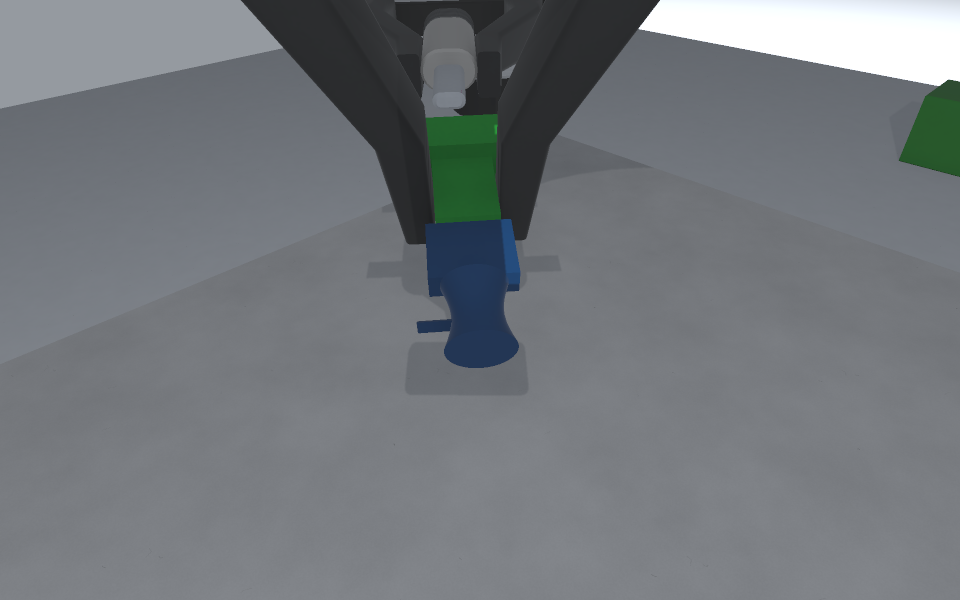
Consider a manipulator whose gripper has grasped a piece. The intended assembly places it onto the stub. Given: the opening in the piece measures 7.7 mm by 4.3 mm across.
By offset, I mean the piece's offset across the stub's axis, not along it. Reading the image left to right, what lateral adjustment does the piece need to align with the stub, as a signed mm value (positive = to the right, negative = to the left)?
-1.8 mm

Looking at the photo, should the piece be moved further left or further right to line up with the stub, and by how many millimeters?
Further left, 1.8 mm

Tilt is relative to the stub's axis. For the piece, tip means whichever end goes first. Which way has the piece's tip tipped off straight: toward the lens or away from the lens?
Toward the lens, by 9°.

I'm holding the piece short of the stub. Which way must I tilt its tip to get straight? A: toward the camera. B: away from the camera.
B

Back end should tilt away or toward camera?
toward

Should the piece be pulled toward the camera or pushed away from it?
pulled

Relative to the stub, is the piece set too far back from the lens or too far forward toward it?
Too far back from the lens, 1.0 mm.

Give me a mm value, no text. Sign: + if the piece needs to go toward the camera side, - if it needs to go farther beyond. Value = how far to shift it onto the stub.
1.0

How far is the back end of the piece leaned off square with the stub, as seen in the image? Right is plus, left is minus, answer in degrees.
3°

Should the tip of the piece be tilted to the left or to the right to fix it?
The tip should be tilted to the right.
